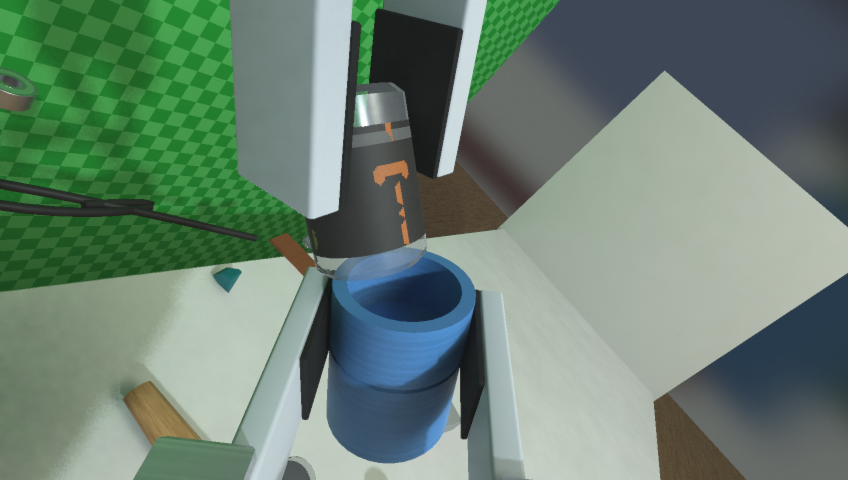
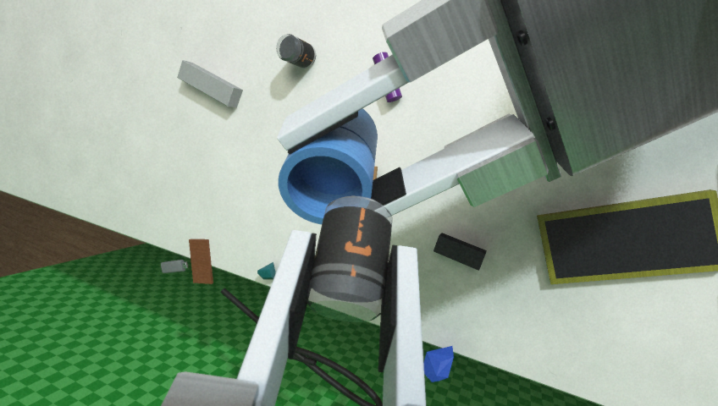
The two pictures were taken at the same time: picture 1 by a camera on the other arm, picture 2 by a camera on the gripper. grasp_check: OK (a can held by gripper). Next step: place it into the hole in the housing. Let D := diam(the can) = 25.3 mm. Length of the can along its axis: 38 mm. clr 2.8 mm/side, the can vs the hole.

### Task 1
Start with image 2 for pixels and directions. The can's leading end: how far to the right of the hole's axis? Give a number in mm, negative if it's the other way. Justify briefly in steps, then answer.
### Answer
Leading end at (359, 211), hole at (324, 189)
Gap along the axis ≈ 14.0 mm
Pushed straight in, it lands at (362, 190)
Its miss has a component of 37.3 px to the right
Scale that way ≈ 2.46 px/mm
Offset = 37.3 / 2.46 = 15.2 mm
=> 15.2

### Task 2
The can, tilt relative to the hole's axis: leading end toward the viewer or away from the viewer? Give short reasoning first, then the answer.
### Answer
If it were straight, the can would be seen about 38° from end-on
It's seen about 59° from end-on
Its tail end leans 59 - 38 = 21° away from the viewer, so its leading end points toward the viewer
=> toward
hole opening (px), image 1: (405, 283)
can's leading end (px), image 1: (373, 263)
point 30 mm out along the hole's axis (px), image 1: (420, 180)
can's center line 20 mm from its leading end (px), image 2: (351, 260)
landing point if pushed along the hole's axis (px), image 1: (369, 311)
